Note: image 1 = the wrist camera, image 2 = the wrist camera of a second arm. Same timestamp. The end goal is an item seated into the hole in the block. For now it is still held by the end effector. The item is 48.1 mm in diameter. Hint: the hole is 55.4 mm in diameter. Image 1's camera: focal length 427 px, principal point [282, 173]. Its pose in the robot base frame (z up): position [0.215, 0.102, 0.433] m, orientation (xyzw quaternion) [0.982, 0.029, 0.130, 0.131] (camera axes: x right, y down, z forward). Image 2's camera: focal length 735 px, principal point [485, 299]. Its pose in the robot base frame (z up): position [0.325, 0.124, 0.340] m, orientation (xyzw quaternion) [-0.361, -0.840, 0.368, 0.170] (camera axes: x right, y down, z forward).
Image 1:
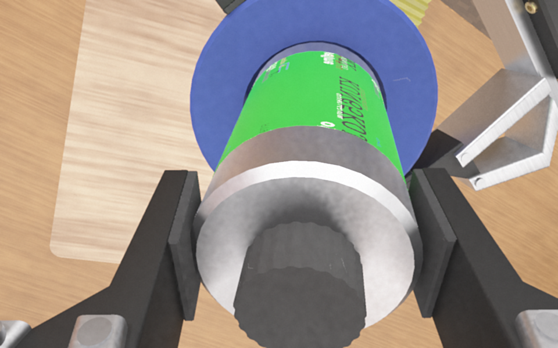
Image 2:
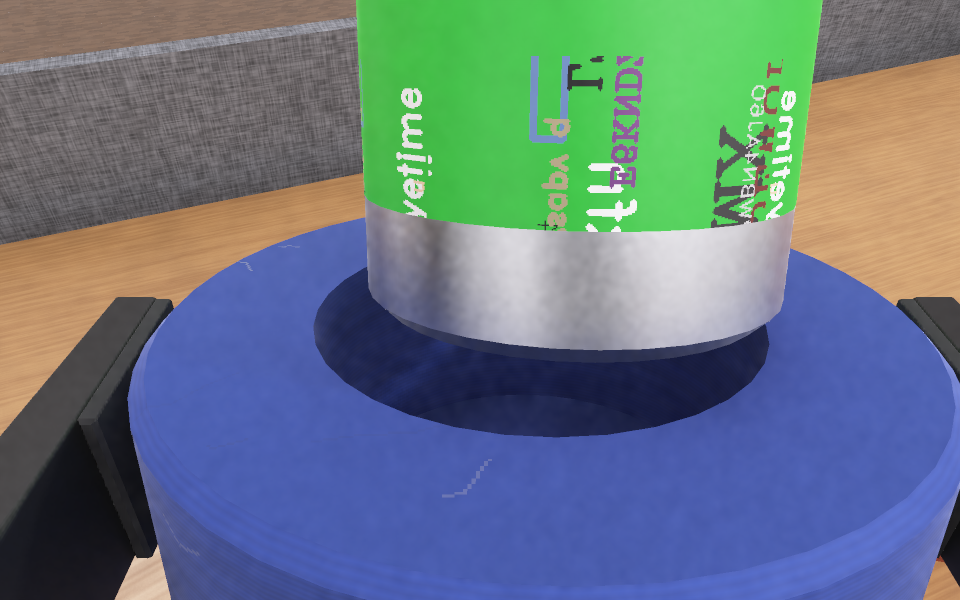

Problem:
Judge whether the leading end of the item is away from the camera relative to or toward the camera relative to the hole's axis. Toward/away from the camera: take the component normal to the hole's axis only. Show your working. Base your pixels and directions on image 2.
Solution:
Image 2: leading end at [569, 295], hole at [537, 309]
Image 1: leading end at [315, 106], hole at [314, 114]
Let g be the gap along the axis, d the offset away from image 2's camera, and s the offset to the right in image 2
s ≈ 3.9 mm
In image 2 it looks 1.8 mm out along the axis: 0.91 g + 0.43 d - 0.01 s = 1.8
In image 1 it looks 1.0 mm across the axis (right is positive): -0.96 d - 0.26 s = 1.0
Solving: g = 3.0 mm, d = -2.1 mm
So: Toward

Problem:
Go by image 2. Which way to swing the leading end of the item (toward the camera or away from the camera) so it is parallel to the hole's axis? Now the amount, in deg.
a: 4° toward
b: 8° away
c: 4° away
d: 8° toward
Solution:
b

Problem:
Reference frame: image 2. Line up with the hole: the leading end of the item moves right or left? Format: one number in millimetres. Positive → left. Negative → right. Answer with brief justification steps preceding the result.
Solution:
Leading end at [569, 295], hole at [537, 309]
Gap along the axis ≈ 3.1 mm
Pushed straight in, it lands at [568, 317]
Its miss has a component of 31.3 px right
Scale that way ≈ 8.04 px/mm
Offset = 31.3 / 8.04 = 3.9 mm
So: +3.9
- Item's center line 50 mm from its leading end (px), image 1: [309, 177]
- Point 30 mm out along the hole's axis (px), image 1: [322, 146]
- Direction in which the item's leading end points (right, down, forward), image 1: [0.10, -0.52, 0.85]
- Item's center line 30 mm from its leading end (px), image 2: [580, 33]
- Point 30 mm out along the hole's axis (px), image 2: [545, 61]
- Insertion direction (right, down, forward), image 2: [0.00, 0.91, 0.41]
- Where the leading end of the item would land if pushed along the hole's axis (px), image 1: [314, 103]
